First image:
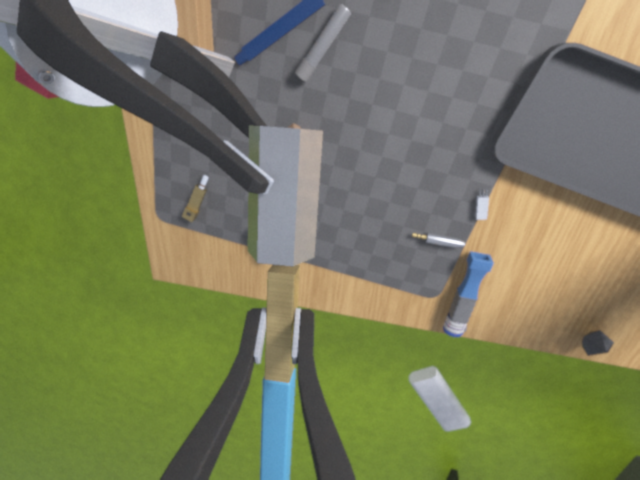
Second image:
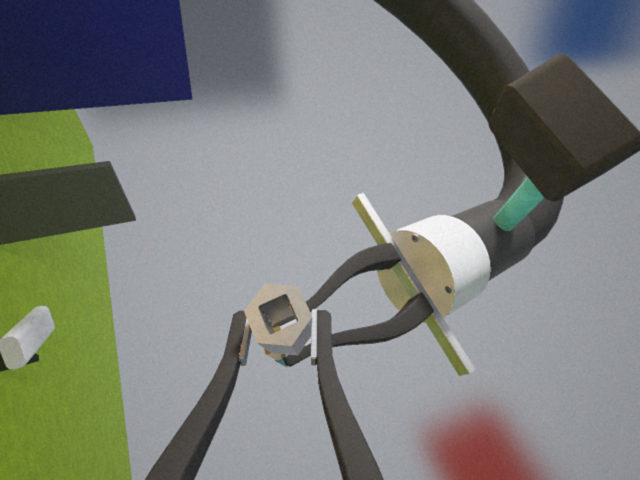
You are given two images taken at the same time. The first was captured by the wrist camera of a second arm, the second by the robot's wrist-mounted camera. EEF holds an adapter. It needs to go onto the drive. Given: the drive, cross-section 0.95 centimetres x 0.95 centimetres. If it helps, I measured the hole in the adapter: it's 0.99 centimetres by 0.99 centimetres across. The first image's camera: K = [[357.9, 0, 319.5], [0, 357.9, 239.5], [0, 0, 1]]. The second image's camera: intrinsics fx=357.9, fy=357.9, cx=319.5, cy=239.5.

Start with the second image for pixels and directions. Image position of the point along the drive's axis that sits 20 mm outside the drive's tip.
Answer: [266, 334]
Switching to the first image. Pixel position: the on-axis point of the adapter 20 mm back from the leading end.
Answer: [283, 192]
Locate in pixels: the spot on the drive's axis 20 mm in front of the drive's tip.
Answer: [286, 211]
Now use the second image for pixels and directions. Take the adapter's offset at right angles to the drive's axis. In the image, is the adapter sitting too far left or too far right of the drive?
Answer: Right
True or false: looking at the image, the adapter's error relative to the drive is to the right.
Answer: True
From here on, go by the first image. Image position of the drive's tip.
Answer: [284, 268]
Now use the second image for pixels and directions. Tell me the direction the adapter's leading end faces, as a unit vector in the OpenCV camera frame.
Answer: [-0.01, 0.37, 0.93]
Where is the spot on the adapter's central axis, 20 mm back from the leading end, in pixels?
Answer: [283, 323]
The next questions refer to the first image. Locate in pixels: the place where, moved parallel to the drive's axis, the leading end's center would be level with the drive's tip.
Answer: [279, 276]
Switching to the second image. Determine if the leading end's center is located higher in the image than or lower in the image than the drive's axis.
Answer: higher
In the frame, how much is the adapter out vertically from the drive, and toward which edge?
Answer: 3.0 mm, toward the top edge
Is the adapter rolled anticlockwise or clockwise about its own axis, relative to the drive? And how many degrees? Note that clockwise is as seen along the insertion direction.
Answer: 3.6° anticlockwise
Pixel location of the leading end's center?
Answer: [287, 330]
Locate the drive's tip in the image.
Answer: [272, 340]
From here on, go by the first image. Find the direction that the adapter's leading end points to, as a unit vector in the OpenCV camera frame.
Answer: [-0.07, 0.96, 0.28]
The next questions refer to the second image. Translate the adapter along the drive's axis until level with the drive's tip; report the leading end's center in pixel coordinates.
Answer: [288, 333]
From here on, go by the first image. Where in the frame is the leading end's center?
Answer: [280, 255]
